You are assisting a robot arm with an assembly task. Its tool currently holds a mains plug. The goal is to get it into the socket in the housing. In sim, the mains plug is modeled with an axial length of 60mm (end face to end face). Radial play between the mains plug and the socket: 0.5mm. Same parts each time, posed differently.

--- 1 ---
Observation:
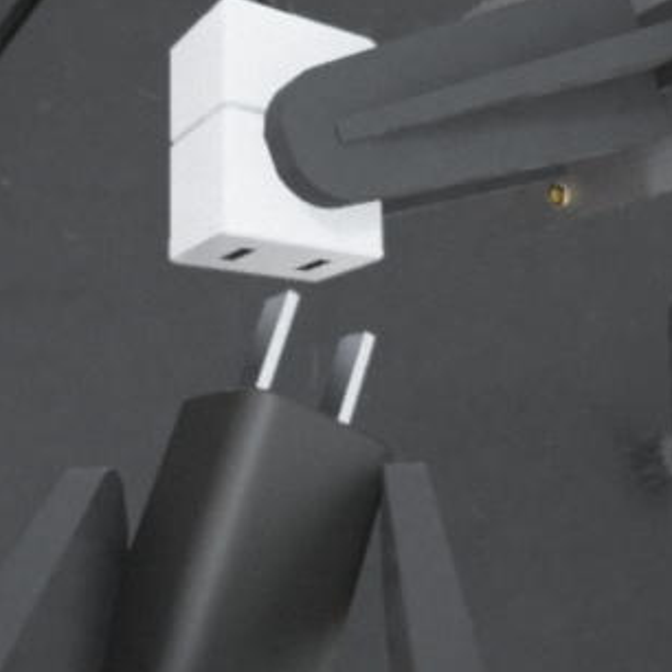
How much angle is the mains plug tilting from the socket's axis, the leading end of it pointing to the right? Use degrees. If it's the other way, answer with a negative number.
18
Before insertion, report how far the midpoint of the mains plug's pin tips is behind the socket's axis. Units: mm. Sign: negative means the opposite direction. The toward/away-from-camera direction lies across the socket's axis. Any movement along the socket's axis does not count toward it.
-6.3
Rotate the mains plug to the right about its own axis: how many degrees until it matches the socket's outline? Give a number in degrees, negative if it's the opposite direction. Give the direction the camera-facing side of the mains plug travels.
3
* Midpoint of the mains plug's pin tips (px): [321, 316]
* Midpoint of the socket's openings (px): [276, 260]
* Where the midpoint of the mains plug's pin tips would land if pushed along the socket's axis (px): [320, 248]

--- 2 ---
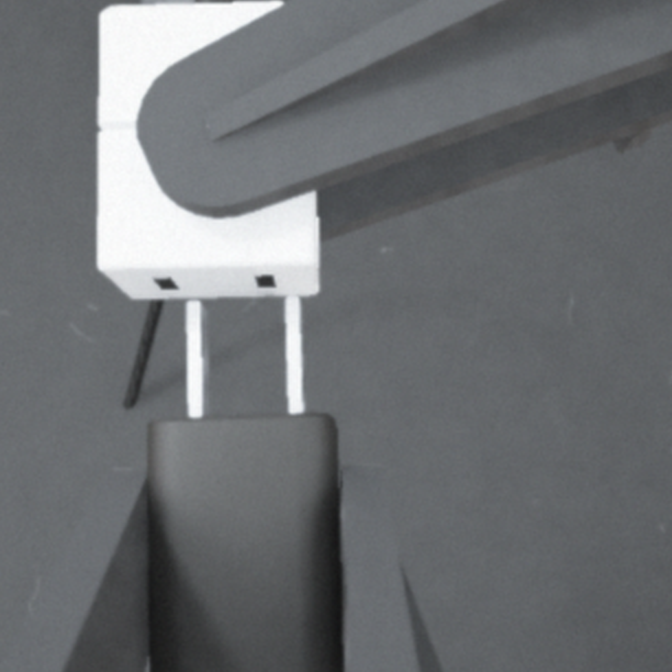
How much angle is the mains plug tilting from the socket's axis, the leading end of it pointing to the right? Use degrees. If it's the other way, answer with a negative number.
-1
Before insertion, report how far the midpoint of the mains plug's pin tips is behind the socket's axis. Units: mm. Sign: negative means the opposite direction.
3.8
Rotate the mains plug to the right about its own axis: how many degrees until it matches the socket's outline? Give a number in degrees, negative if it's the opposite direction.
2
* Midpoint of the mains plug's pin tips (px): [245, 302]
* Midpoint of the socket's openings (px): [215, 282]
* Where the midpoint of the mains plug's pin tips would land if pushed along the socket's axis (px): [245, 289]

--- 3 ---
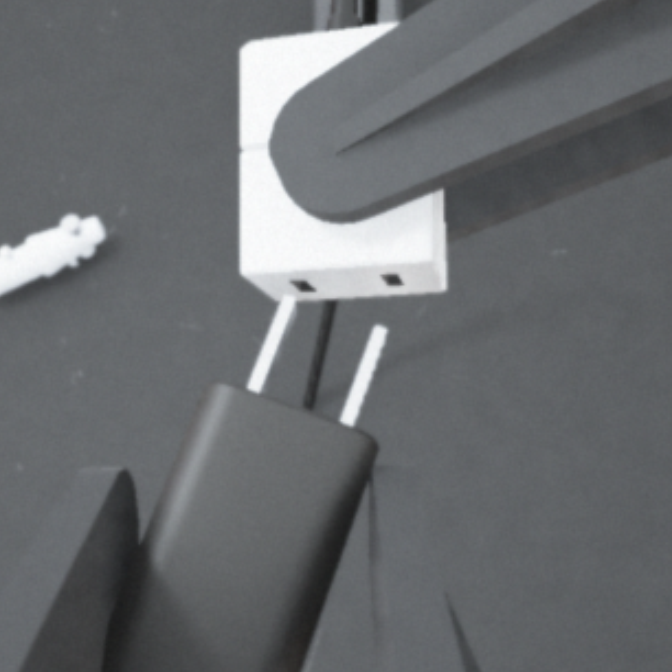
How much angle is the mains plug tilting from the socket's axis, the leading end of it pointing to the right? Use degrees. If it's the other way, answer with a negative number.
20
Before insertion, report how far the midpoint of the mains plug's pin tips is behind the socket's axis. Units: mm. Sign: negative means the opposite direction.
-3.2
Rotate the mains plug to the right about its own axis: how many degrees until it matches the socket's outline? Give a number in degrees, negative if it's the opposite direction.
-13
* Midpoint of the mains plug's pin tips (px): [335, 317]
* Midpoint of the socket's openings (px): [347, 283]
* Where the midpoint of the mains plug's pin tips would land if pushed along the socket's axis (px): [335, 277]

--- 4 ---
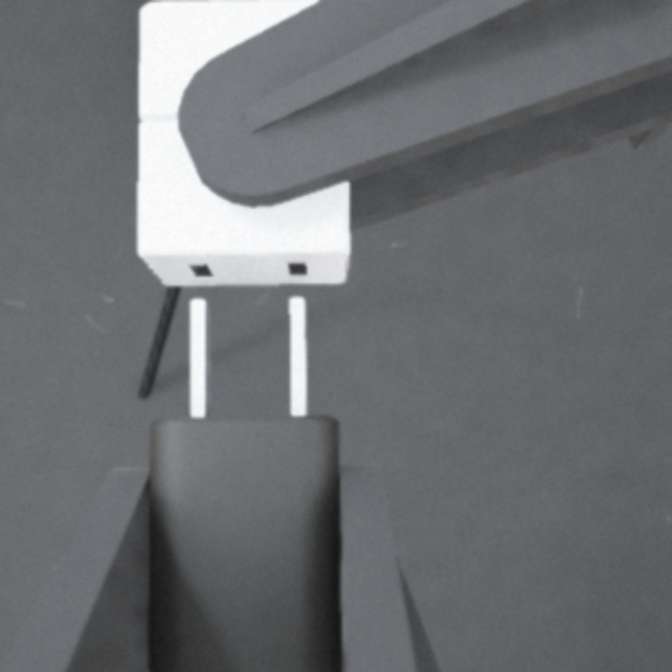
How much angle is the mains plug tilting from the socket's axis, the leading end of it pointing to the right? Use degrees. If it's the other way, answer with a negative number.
0
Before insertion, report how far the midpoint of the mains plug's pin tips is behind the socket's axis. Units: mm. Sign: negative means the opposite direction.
0.0
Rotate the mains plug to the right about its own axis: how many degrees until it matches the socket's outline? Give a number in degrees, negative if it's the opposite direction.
0
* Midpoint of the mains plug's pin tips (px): [249, 301]
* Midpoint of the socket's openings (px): [249, 270]
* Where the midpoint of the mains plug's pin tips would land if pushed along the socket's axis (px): [249, 270]

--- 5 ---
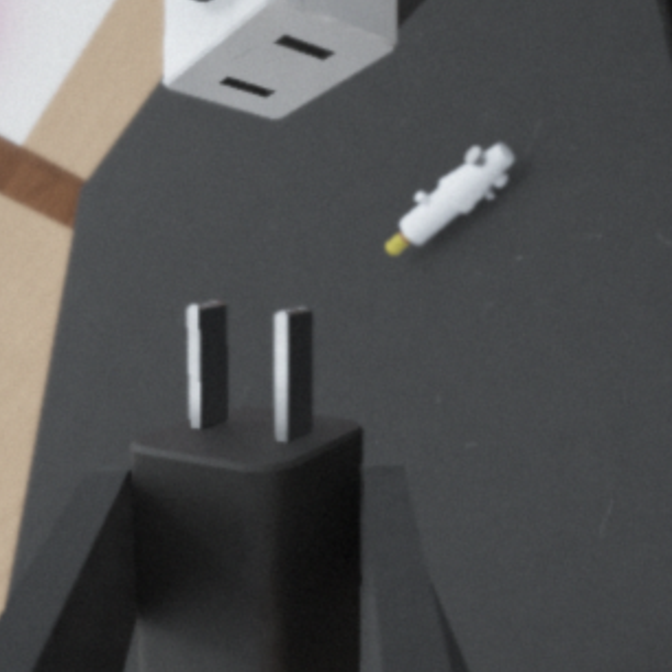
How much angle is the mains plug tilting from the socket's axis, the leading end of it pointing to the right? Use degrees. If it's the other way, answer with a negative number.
-1
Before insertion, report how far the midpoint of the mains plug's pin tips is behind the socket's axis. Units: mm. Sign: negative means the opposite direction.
4.4
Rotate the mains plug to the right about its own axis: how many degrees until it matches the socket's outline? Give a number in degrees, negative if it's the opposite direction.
-25
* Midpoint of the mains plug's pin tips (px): [250, 306]
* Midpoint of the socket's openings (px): [274, 68]
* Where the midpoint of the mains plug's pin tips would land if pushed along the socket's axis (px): [252, 84]

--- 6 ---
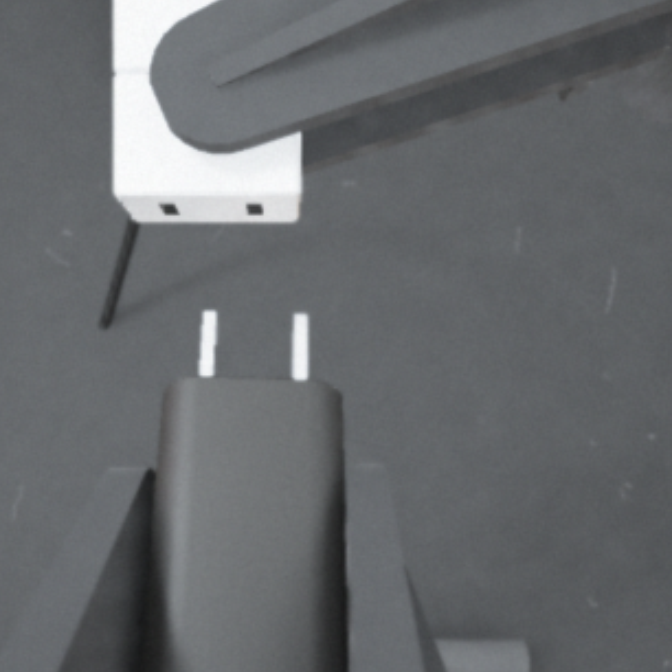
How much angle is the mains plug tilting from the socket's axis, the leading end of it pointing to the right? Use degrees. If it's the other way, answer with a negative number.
2
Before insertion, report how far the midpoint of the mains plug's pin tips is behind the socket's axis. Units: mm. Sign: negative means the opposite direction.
-5.5
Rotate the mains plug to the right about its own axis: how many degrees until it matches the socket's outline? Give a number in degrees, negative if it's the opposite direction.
-3
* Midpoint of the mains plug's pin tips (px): [255, 323]
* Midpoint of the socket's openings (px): [212, 209]
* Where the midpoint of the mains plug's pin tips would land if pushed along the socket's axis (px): [254, 200]

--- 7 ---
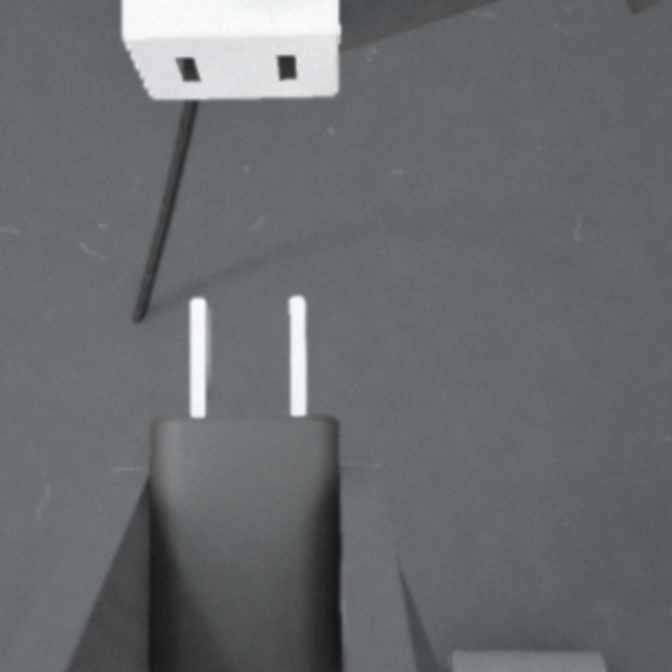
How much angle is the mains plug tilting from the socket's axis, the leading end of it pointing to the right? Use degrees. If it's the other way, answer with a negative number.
0
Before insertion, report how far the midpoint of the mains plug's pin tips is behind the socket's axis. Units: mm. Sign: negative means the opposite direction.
5.7
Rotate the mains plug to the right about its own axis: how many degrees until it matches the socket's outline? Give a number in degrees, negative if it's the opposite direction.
0
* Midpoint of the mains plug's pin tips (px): [249, 301]
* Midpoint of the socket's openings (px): [237, 69]
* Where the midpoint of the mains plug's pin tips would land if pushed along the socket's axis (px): [248, 88]
